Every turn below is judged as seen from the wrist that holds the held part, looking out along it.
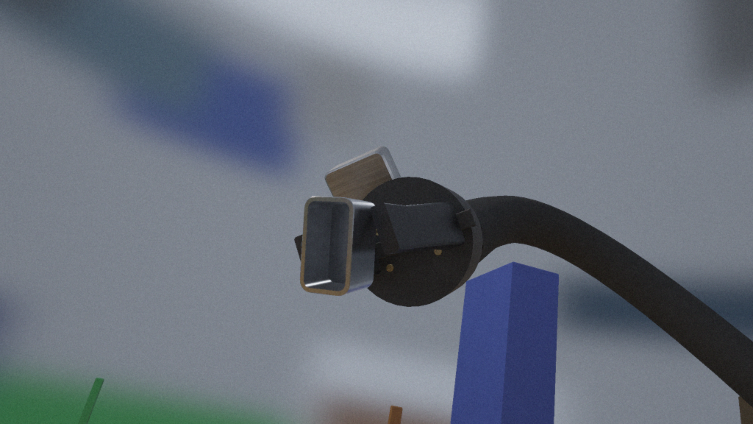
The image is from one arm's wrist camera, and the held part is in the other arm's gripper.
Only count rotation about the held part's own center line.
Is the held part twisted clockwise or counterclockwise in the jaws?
counterclockwise

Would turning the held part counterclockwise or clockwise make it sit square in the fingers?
clockwise
